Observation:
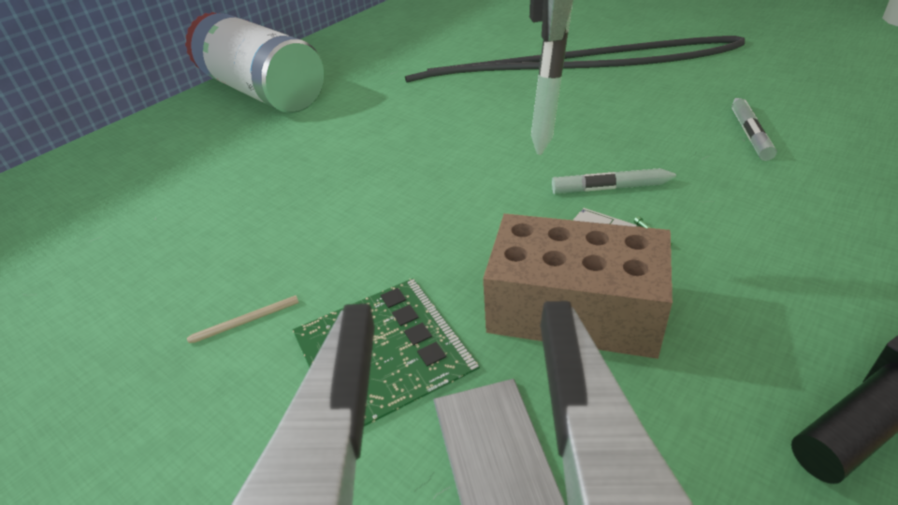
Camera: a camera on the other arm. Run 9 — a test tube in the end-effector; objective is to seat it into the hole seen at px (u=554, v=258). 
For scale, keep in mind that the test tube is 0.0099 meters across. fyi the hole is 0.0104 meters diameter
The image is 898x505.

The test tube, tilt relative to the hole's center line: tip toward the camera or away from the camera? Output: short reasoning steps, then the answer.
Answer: If it were straight, the test tube would be seen about 59° from end-on
It's seen about 67° from end-on
Its tail end leans 67 - 59 = 8° away from the camera, so its tip points toward the camera
Answer: toward

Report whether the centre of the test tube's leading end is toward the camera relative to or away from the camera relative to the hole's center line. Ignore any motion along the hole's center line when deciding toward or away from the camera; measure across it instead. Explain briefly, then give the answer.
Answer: Tip at (539, 153), hole at (554, 258)
Gap along the axis ≈ 27.8 mm
Pushed straight in, it lands at (538, 202)
Its miss has a component of 55.4 px away from the camera
Scale that way ≈ 1.34 px/mm
Offset = 55.4 / 1.34 = 41.3 mm
Answer: away

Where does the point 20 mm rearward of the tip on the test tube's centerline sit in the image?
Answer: (545, 112)

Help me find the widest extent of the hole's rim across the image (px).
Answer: 24 px

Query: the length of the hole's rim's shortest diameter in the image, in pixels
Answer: 16 px

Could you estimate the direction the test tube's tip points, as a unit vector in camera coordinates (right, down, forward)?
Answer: [-0.04, 0.83, 0.55]
